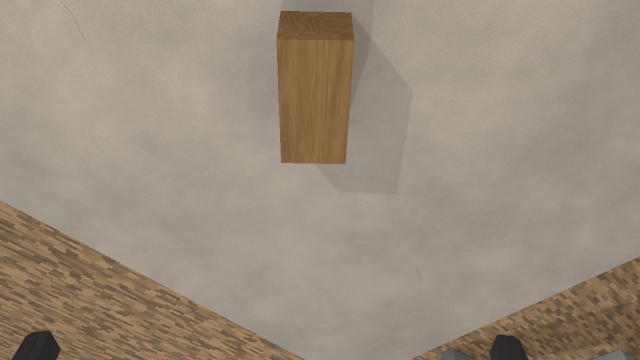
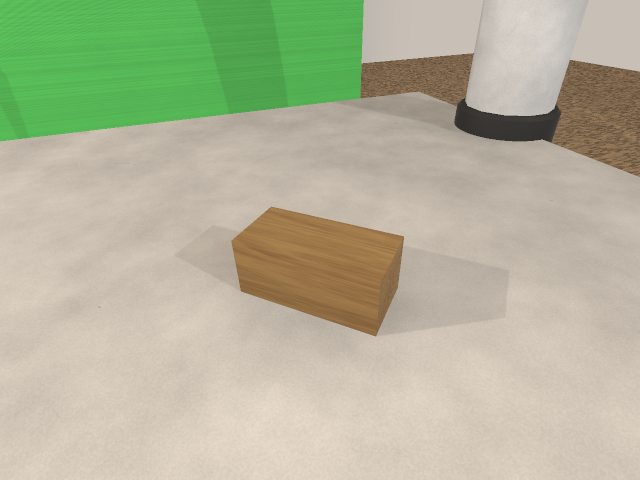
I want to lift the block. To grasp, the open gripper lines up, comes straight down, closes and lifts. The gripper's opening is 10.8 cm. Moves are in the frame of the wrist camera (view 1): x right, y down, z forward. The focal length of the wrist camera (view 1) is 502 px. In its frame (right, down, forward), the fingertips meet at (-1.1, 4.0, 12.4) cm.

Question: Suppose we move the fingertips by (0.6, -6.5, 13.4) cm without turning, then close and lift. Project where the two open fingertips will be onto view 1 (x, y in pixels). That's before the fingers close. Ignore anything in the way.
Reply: (205, 130) and (415, 132)

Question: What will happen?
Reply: It's held firmly, and lifts cleanly.

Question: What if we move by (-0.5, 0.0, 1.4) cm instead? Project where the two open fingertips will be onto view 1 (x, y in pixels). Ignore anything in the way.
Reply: (66, 322) and (457, 326)

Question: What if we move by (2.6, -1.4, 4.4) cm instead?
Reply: (202, 255) and (523, 259)

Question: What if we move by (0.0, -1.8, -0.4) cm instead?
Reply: (47, 267) and (498, 271)

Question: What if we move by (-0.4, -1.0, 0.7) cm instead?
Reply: (53, 293) and (466, 296)

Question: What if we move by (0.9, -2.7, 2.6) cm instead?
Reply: (131, 220) and (491, 224)

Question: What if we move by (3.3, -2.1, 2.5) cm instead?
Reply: (211, 240) and (574, 244)

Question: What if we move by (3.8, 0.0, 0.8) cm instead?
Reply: (216, 329) and (624, 332)
